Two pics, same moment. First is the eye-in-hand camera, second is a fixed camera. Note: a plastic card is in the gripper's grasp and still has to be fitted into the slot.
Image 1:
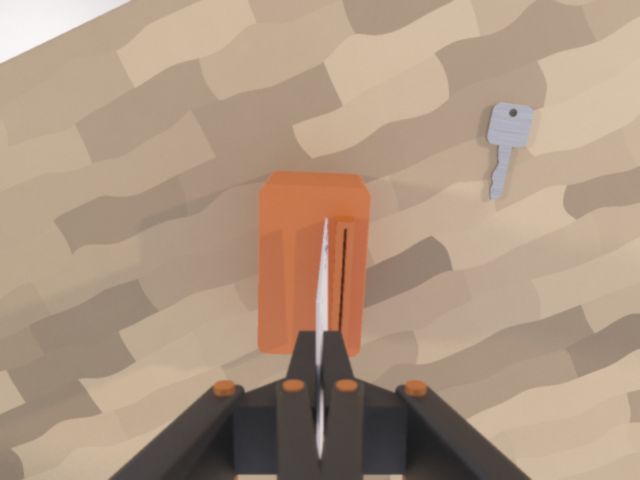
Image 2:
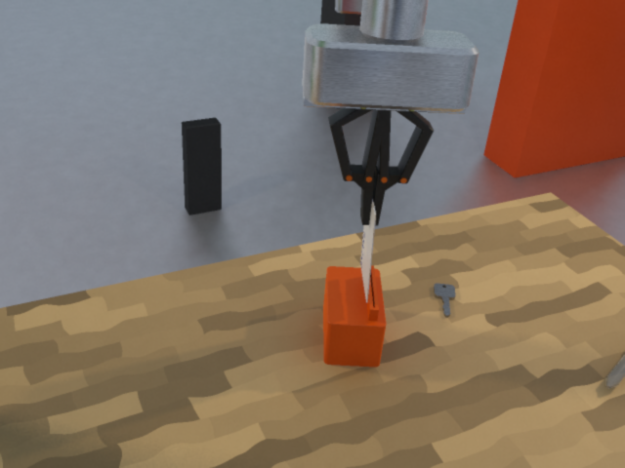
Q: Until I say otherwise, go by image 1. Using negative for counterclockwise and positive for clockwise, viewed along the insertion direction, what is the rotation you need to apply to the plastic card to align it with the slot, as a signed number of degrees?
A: +2.4°
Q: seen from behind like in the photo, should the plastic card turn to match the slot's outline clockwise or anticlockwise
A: clockwise
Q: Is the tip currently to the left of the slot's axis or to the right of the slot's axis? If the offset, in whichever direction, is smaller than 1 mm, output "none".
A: left
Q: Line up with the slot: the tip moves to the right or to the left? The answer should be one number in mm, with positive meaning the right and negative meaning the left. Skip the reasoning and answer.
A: 6
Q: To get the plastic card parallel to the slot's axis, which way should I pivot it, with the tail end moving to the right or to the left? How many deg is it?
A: right, 2.0°
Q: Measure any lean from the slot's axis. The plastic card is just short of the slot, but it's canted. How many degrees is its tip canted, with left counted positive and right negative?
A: -2.0°
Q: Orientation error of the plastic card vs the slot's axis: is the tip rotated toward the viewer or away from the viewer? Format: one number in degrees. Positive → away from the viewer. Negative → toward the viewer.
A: -0.8
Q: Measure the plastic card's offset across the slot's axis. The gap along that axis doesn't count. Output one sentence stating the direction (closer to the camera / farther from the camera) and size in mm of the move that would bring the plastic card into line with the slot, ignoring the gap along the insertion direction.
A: Move it 5 mm farther from the camera.
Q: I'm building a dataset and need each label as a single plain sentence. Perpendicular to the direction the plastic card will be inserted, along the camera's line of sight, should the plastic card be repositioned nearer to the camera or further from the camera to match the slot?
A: It should be repositioned further from the camera.
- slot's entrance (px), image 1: [341, 291]
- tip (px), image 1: [326, 280]
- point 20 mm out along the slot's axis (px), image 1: [343, 309]
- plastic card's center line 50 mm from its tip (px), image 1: [322, 334]
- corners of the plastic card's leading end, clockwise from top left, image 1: [325, 221], [327, 221], [327, 336], [325, 336]
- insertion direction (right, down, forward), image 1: [0.00, -0.26, 0.97]
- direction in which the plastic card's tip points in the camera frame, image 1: [0.04, -0.28, 0.96]
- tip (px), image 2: [363, 282]
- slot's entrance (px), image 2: [372, 286]
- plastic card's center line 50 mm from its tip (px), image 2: [368, 234]
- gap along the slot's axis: 1 mm
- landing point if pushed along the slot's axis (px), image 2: [363, 283]
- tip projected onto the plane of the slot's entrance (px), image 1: [326, 280]
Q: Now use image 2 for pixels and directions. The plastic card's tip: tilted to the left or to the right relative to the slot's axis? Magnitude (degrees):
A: right, 1.7°
